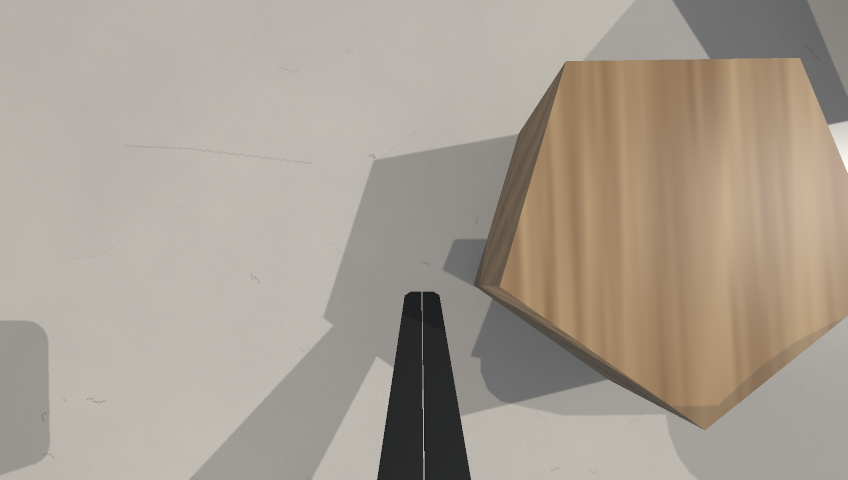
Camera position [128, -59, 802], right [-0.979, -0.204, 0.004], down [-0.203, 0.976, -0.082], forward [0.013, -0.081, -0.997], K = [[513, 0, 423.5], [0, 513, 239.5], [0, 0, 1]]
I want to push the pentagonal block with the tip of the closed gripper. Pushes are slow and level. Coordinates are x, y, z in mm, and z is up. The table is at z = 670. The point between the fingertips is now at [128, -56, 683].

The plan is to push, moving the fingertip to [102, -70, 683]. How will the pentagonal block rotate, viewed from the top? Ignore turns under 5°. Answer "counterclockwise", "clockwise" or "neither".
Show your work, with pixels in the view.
The push goes from [422, 298] to [543, 259].
In the view, it goes mostly right.
The center of mass is at [638, 232]. Projected to the push's height, it's at [621, 236].
The push's line passes through the center of mass.
Pushing right, through the center of mass, slides it with almost no turn.
Answer: neither
